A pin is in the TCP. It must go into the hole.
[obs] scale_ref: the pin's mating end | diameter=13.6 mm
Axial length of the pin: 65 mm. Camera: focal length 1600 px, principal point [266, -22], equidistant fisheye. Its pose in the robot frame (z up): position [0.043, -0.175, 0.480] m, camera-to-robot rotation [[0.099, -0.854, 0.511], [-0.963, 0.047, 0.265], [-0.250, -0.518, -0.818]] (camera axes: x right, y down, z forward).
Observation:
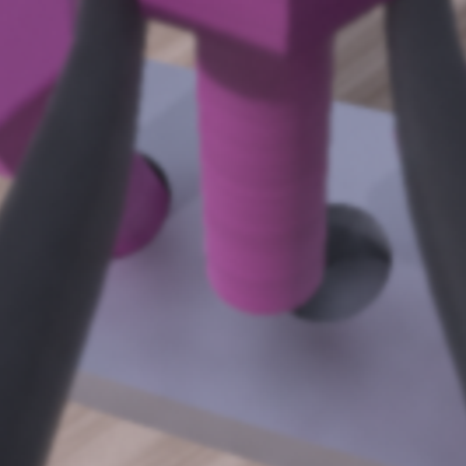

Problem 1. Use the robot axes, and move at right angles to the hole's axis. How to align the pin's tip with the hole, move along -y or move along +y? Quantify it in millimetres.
-y, 4.1 mm

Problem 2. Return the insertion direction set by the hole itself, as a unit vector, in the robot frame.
[0.00, 0.00, -1.00]

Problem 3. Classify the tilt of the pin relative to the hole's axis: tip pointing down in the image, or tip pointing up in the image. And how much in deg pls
down, 9°

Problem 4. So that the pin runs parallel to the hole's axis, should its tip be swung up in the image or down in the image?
up

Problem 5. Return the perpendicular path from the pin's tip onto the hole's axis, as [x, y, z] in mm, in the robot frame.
[5.7, -4.1, 0.0]

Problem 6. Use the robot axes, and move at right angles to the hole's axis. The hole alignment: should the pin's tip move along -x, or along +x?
+x

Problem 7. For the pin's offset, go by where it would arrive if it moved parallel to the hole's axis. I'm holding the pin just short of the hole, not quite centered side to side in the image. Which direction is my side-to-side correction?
Rightward.

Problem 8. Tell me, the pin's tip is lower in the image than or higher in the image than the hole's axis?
lower

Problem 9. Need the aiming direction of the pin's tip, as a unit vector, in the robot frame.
[-0.18, 0.23, -0.96]
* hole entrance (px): [328, 262]
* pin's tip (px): [264, 265]
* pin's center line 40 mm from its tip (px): [264, 50]
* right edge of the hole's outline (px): [392, 255]
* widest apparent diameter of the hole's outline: 129 px
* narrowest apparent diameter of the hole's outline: 116 px
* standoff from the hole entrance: 13.7 mm
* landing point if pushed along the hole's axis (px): [292, 304]
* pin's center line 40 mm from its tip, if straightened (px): [159, 111]
